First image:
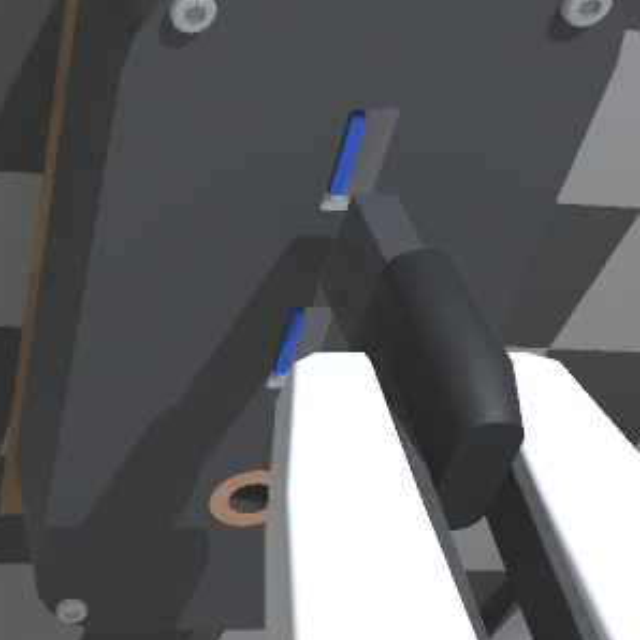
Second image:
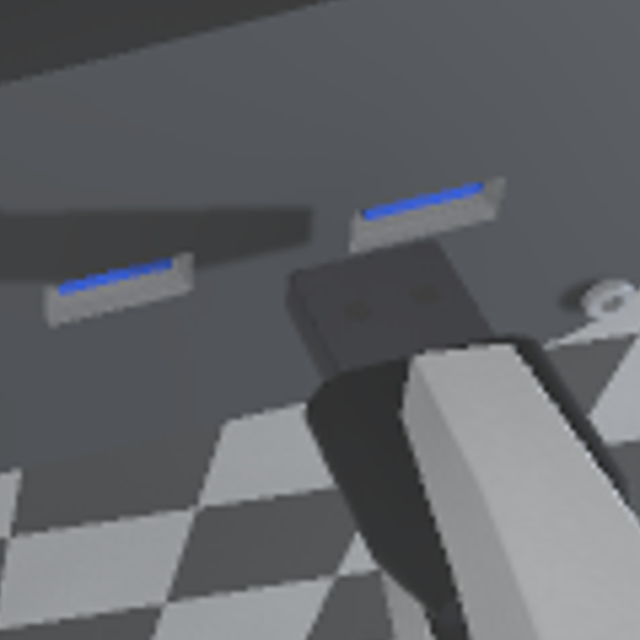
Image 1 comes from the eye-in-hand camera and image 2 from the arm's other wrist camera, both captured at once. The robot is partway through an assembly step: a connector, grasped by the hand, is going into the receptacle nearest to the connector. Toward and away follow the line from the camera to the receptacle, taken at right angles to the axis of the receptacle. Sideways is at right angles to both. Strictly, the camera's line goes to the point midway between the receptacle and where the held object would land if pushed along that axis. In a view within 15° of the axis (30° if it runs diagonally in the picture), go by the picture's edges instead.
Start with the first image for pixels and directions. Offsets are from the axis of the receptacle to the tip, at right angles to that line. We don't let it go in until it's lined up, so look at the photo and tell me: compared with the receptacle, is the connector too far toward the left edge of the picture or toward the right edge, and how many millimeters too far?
Toward the left edge, 3.5 mm
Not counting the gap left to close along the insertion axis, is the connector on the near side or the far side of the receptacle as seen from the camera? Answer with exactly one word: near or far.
far
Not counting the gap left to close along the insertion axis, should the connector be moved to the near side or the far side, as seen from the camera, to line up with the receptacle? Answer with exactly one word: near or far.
near
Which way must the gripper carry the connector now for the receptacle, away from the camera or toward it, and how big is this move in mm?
Toward the camera, 6.1 mm.
